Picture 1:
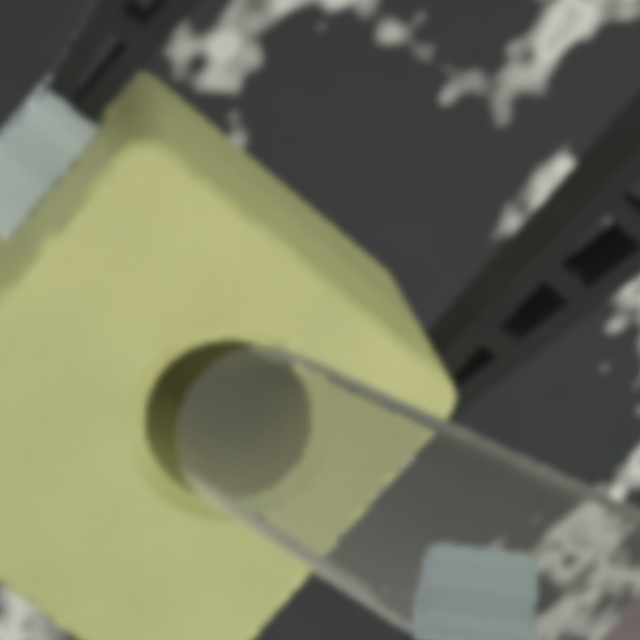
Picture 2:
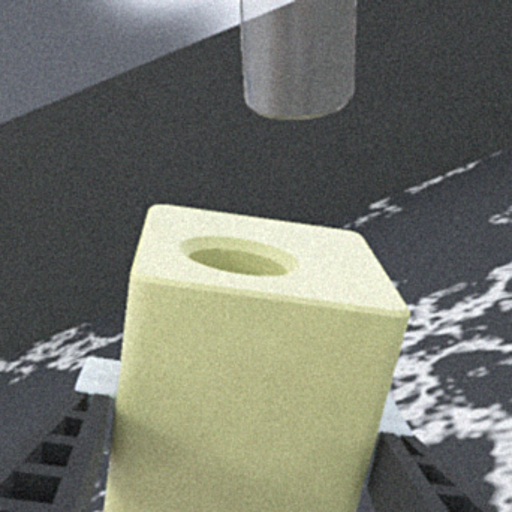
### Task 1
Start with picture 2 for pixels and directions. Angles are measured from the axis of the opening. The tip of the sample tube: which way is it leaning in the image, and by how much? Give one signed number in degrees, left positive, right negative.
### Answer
-12°
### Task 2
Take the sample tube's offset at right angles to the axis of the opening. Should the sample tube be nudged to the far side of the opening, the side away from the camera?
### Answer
Yes
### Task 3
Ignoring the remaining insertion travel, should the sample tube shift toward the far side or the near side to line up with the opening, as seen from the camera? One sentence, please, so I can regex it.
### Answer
It should shift toward the far side.
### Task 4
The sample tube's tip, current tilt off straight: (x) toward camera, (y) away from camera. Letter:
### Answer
y
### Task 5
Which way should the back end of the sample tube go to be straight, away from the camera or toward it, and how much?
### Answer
Away from the camera, 16 degrees.
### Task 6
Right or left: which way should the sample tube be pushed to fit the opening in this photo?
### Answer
It should be pushed to the left.
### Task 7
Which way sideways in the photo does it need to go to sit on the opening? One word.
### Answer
left
